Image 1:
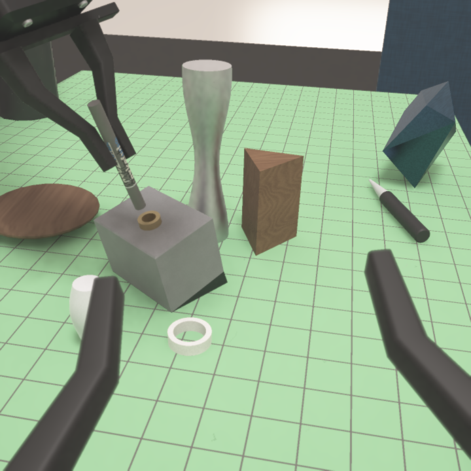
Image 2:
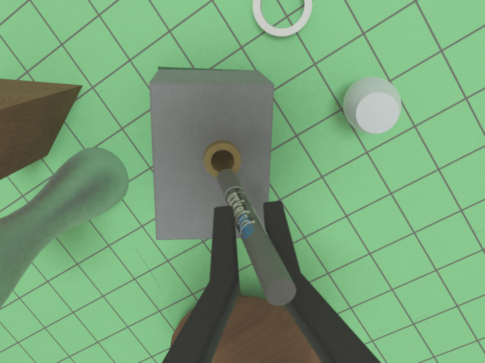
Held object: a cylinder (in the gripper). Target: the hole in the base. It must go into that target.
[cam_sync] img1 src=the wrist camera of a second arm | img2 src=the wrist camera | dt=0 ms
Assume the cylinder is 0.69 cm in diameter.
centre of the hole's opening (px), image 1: [148, 217]
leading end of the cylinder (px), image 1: [140, 206]
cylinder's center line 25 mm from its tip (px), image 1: [125, 173]
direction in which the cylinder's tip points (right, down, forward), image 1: [0.23, 0.72, 0.66]
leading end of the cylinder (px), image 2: [226, 177]
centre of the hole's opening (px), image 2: [222, 161]
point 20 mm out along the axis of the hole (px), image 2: [225, 179]
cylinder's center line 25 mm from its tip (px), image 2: [240, 206]
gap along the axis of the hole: 7.4 mm
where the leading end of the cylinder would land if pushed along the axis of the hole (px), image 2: [225, 171]
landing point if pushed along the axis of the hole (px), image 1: [143, 216]
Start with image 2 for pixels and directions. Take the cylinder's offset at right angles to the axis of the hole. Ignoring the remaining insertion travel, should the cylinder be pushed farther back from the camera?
No.
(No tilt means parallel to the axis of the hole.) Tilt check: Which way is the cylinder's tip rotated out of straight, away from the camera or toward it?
The tip is rotated 2.6° toward the camera.
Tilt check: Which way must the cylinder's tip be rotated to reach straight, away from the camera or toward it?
The tip must be rotated 2.6° away from the camera.
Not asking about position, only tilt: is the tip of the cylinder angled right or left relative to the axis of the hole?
left
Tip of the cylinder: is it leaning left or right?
Left.
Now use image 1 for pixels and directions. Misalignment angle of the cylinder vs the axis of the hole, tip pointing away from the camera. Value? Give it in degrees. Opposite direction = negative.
+1.7
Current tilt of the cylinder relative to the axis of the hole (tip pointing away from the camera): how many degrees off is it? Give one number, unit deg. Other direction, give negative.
+1.7
